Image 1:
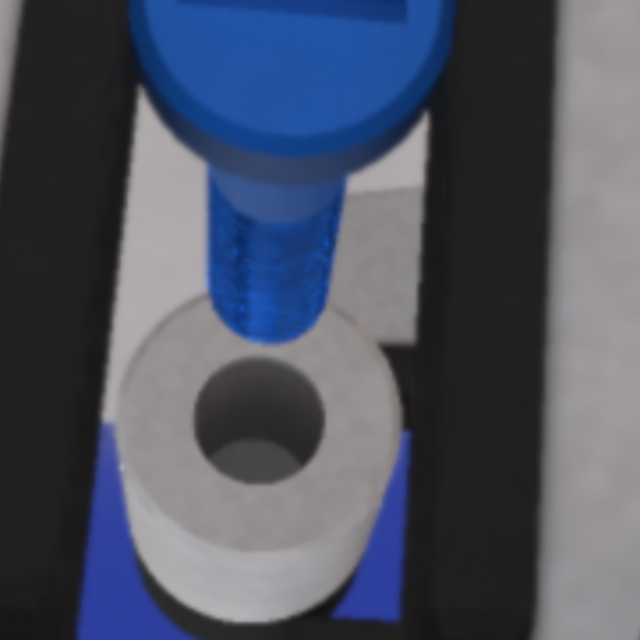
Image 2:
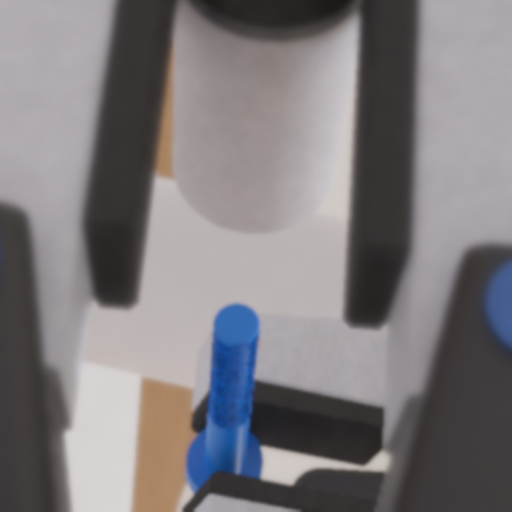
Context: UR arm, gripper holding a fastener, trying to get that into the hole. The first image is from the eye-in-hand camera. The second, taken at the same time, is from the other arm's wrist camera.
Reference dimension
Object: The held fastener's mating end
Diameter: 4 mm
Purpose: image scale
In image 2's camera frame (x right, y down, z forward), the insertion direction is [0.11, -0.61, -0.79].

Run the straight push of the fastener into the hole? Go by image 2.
Yes. It's lined up and straight, so push it straight in.
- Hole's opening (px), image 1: [259, 419]
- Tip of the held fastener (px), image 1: [268, 287]
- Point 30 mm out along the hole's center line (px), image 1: [274, 245]
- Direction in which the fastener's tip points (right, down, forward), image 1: [-0.11, 0.23, 0.97]
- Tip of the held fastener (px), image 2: [236, 323]
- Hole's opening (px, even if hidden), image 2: [254, 167]
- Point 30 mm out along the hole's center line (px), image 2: [236, 362]
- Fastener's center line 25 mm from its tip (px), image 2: [226, 446]
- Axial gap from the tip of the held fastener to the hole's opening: 23.0 mm
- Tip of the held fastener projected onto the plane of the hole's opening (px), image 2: [250, 166]
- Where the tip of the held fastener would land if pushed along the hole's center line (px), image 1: [257, 413]
